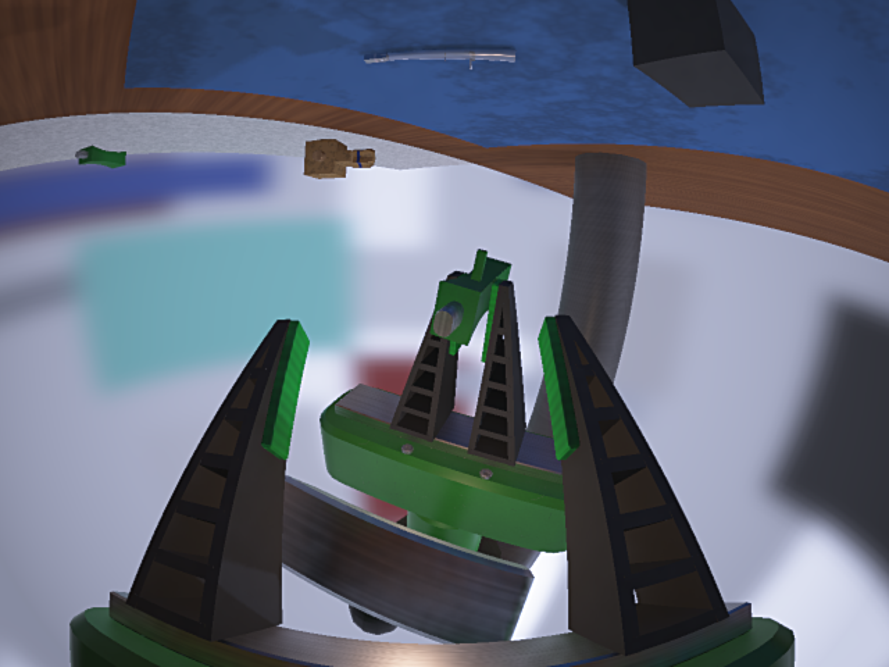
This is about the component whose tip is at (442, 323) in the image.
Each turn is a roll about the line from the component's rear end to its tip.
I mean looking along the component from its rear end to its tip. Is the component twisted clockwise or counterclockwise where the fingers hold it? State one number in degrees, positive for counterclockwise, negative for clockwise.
5
